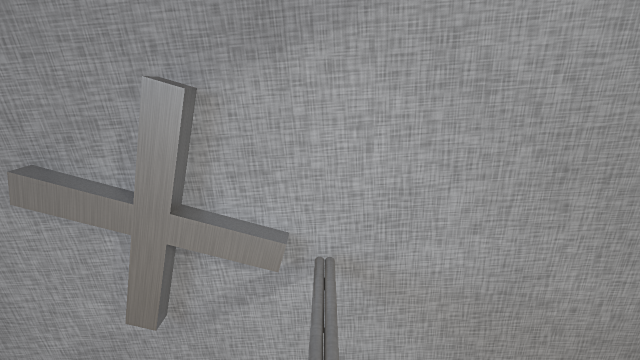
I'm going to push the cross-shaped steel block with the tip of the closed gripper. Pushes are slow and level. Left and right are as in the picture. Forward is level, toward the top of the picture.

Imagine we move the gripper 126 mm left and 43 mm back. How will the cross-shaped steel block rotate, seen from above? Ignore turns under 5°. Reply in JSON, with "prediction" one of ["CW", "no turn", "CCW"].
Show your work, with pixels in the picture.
The push goes from [324, 264] to [132, 316].
In the picture, it goes mostly left.
The center of mass is at [157, 219].
The push's line passes below the center of mass.
Pushing left, below the center of mass, turns it clockwise.
Answer: {"prediction": "CW"}
